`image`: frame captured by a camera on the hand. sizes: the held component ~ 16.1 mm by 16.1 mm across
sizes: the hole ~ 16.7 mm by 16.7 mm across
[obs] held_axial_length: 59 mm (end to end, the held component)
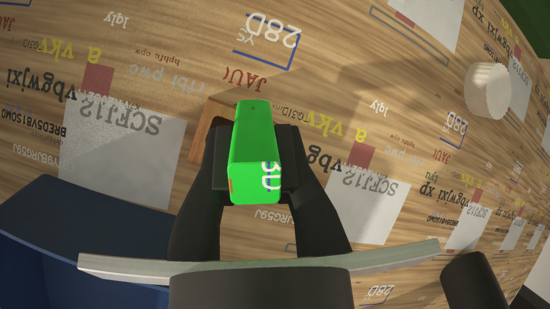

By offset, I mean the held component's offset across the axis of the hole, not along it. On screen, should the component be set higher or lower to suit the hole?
lower
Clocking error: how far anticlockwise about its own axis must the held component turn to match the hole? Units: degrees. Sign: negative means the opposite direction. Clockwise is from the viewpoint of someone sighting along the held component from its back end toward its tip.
-24
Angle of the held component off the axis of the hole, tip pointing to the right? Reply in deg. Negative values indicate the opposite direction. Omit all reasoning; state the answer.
9
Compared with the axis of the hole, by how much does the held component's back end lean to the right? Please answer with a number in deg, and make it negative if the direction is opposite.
-9
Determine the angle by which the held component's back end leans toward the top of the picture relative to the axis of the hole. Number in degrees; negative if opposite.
-14
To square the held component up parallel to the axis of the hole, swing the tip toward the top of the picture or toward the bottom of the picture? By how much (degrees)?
Down, 14°
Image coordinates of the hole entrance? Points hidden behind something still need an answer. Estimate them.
(224, 134)
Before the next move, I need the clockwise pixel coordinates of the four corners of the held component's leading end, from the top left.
(237, 100), (269, 99), (269, 128), (239, 128)
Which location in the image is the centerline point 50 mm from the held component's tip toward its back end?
(254, 168)
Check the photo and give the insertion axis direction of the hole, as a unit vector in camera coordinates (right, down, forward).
[-0.26, -0.28, 0.92]
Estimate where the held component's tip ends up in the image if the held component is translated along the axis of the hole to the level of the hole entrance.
(252, 113)
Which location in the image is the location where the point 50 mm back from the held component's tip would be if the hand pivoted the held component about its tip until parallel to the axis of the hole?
(278, 133)
